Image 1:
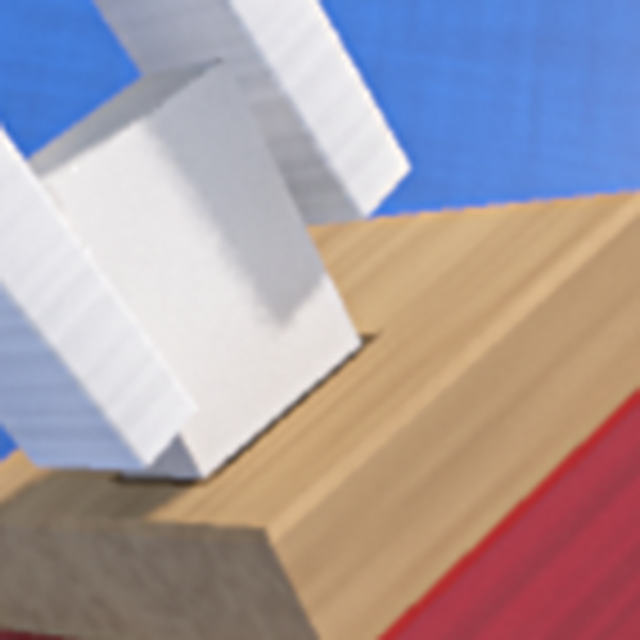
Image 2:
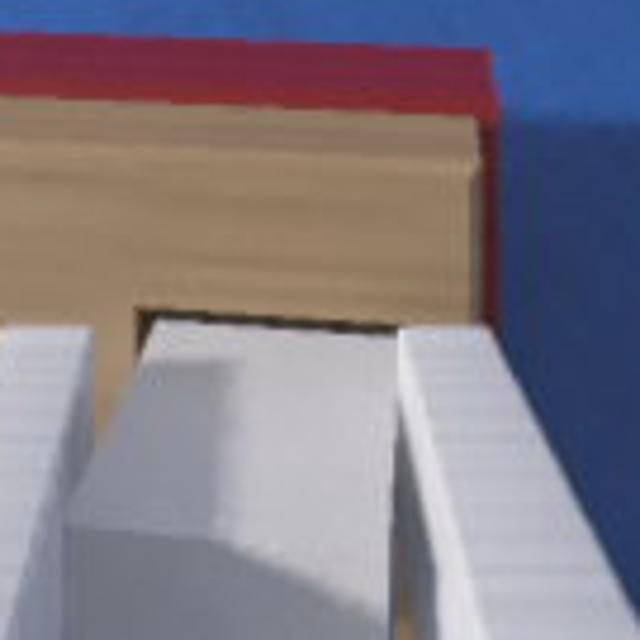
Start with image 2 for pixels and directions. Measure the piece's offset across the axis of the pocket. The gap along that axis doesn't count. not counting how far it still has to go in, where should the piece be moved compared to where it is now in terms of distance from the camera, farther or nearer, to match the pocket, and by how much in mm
farther, 0.7 mm
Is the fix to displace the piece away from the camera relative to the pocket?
Yes
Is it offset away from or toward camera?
Toward
